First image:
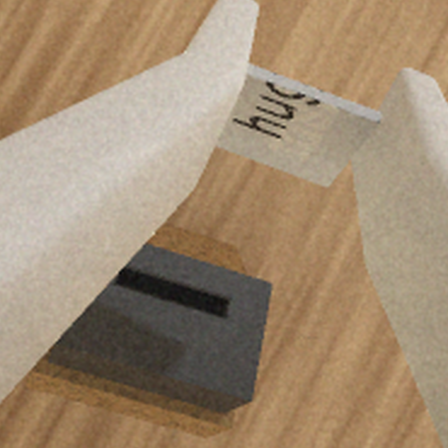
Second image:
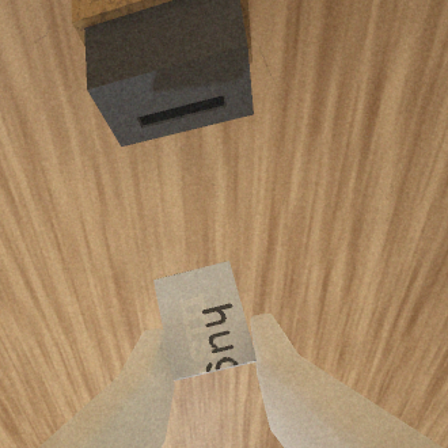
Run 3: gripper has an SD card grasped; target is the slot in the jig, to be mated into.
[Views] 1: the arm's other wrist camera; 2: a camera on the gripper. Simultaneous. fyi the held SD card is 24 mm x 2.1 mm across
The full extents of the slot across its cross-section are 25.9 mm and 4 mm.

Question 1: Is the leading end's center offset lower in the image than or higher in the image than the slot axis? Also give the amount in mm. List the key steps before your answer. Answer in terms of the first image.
Leading end at [270, 161], slot at [173, 291]
Gap along the axis ≈ 45.1 mm
Pushed straight in, it lands at [208, 234]
Its miss has a component of 60.2 px toward the top of the picture
Scale that way ≈ 4.37 px/mm
Offset = 60.2 / 4.37 = 13.8 mm
=> 13.8 mm higher
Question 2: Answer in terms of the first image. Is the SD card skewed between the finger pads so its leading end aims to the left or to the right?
Right
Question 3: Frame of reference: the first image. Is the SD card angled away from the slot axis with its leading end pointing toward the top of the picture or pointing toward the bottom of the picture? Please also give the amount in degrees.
4 deg up
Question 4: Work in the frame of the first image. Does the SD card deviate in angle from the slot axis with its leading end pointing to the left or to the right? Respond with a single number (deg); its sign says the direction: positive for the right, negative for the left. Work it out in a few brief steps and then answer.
Leading end at [270, 161]
30 mm back along its center line: [305, 96]
If it were straight, that would be at [330, 88]
The difference has a component of 25.6 px to the left
At about 5.92 px/mm, that's 25.6 / 5.92 = 4.3 mm
Its back end leans asin(4.3 / 30) = 8° that way, so its leading end points to the right
=> 8
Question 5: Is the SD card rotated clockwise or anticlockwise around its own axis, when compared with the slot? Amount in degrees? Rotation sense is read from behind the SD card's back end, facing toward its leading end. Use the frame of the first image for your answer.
5 deg clockwise
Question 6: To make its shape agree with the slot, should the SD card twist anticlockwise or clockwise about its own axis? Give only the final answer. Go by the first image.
Anticlockwise
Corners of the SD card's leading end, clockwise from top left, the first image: [213, 134], [330, 178], [327, 188], [209, 144]
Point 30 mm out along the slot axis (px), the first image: [207, 252]
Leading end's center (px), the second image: [191, 271]
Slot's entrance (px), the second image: [181, 112]
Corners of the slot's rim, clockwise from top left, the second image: [138, 118], [223, 96], [225, 106], [143, 127]
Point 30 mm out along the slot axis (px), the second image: [192, 201]
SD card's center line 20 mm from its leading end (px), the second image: [205, 331]
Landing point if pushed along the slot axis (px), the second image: [177, 146]
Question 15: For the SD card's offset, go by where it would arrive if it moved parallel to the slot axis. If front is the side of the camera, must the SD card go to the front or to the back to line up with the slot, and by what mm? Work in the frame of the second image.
To the front, 15.7 mm.
